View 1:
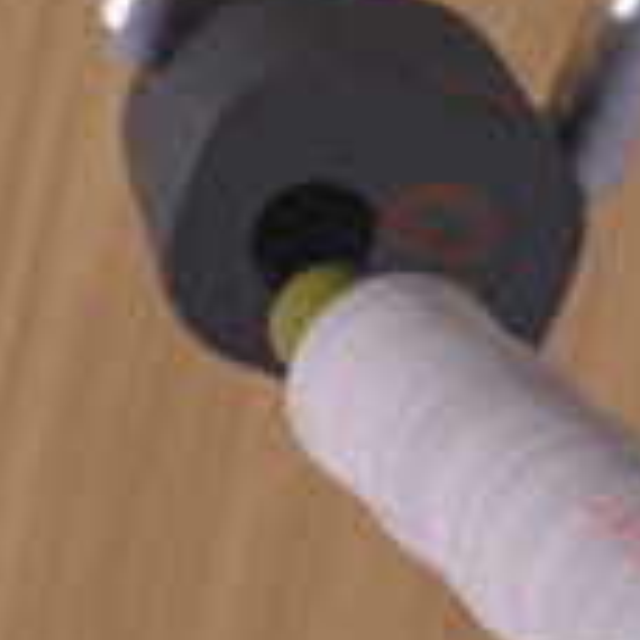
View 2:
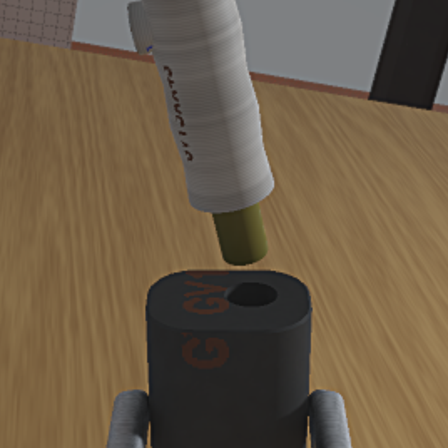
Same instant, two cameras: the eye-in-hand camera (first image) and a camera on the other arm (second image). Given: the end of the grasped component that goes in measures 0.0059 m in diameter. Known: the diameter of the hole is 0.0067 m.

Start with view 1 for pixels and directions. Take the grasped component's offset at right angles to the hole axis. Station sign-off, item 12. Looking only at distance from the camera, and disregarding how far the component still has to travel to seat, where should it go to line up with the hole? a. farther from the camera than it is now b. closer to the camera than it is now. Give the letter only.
b
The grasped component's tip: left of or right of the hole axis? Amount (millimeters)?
1.0 mm left
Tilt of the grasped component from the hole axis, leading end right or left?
Left
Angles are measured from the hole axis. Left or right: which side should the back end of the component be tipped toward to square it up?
Left
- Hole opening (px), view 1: (316, 244)
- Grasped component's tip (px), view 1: (326, 320)
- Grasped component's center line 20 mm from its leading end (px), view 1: (490, 463)
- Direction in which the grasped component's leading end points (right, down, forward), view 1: [-0.45, -0.33, 0.83]
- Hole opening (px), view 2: (251, 294)
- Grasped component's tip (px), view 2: (245, 253)
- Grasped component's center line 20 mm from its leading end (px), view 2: (211, 106)
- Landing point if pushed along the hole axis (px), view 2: (245, 286)
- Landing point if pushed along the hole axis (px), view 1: (313, 289)
